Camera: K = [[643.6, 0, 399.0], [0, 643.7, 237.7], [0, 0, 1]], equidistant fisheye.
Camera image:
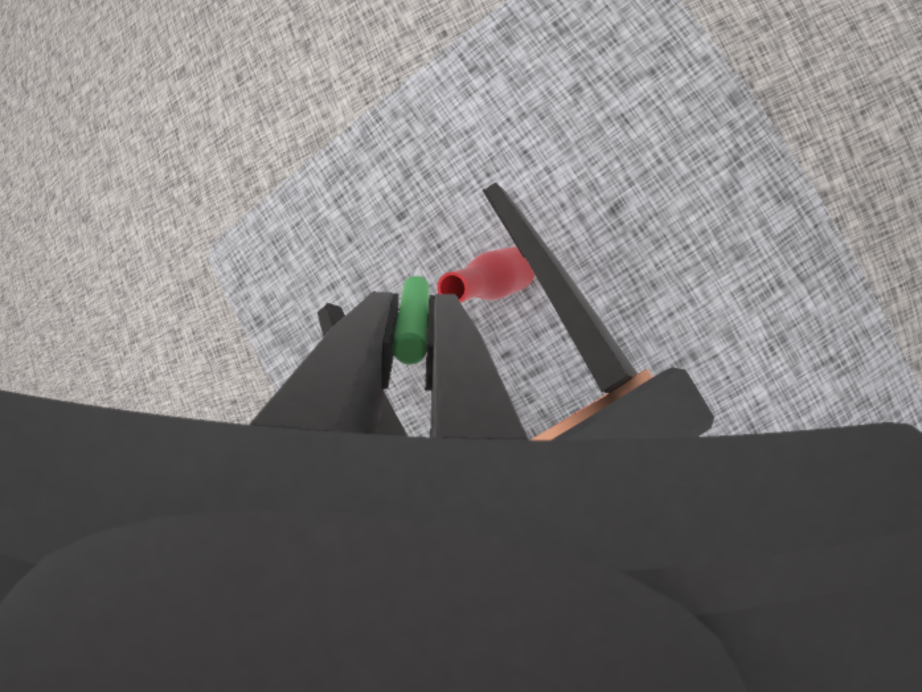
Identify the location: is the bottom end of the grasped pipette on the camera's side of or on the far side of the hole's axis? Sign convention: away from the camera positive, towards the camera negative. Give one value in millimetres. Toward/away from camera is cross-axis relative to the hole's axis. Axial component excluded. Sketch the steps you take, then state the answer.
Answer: Leading end at (418, 268), hole at (452, 288)
Gap along the axis ≈ 43.9 mm
Pushed straight in, it lands at (458, 260)
Its miss has a component of 13.2 px towards the camera
Scale that way ≈ 2.18 px/mm
Offset = 13.2 / 2.18 = 6.1 mm
Final answer: -6.1
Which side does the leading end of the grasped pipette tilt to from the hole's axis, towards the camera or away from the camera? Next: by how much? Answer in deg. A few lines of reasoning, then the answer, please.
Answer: Leading end at (418, 268)
50 mm back along its center line: (413, 313)
If it were straight, that would be at (351, 281)
The difference has a component of 45.4 px towards the camera
At about 3.03 px/mm, that's 45.4 / 3.03 = 15.0 mm
Its tail end leans asin(15.0 / 50) = 17° that way, so its leading end points away from the camera
Final answer: away, 17°
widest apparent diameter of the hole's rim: 26 px
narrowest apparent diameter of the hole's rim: 24 px
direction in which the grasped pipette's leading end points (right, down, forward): [0.06, -0.22, 0.97]
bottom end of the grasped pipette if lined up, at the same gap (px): (411, 300)
